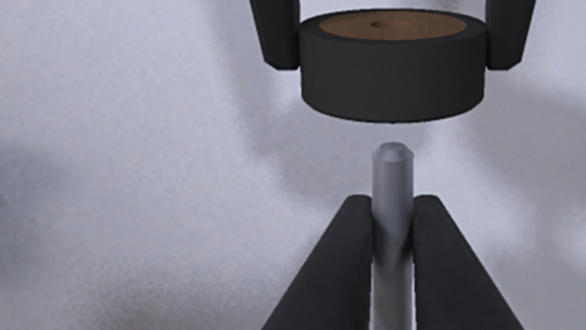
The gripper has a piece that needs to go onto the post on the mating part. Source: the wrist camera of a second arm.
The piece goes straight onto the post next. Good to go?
Yes. It's lined up and straight, so guide it straight on.
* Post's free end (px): (392, 146)
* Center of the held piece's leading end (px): (392, 96)
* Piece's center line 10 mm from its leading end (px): (392, 47)
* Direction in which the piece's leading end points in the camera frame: [0.00, 0.94, 0.34]
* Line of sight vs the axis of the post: 70 degrees
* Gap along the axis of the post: 10.7 mm
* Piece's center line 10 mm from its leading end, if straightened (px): (392, 47)
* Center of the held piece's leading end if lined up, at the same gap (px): (392, 96)
